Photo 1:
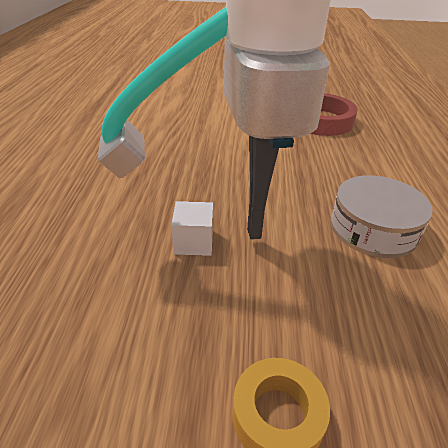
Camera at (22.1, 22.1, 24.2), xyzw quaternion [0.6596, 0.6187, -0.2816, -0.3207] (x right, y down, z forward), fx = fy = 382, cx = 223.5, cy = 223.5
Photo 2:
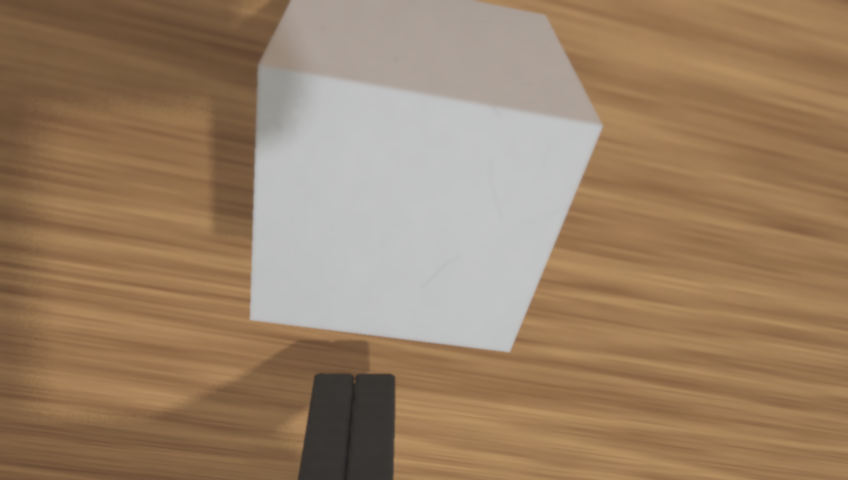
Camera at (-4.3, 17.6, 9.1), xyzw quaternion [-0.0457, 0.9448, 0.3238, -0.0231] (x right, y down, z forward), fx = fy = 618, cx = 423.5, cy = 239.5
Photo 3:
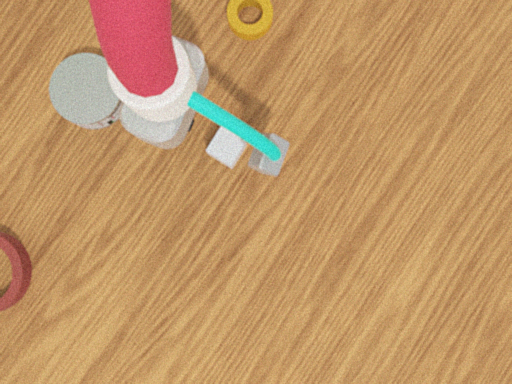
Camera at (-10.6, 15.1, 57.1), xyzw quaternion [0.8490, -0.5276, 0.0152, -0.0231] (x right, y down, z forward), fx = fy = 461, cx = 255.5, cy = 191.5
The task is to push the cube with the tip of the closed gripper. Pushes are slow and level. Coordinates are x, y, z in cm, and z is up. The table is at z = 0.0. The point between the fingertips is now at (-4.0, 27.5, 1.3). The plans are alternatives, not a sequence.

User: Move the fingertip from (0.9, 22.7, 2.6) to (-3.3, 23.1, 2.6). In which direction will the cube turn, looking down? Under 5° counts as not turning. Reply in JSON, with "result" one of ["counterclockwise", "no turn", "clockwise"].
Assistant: {"result": "counterclockwise"}

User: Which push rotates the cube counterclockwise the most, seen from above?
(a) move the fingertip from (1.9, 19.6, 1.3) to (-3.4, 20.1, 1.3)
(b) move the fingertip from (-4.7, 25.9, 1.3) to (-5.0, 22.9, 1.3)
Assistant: (b)

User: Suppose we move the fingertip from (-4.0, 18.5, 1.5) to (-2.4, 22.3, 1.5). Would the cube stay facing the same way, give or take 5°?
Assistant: No.

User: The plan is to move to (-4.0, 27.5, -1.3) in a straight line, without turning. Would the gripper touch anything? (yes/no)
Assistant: yes

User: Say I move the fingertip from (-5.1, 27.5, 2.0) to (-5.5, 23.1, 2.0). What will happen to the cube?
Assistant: It slides, and turns counterclockwise by about 15° (seen from above).
